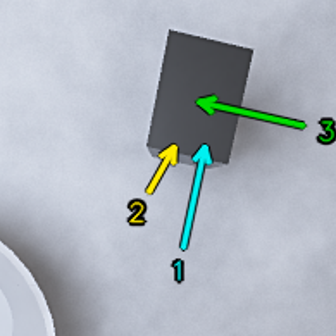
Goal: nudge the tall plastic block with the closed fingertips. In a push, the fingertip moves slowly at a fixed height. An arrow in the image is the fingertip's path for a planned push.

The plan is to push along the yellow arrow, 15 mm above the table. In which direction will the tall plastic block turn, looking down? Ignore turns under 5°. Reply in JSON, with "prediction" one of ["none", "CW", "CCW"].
{"prediction": "none"}
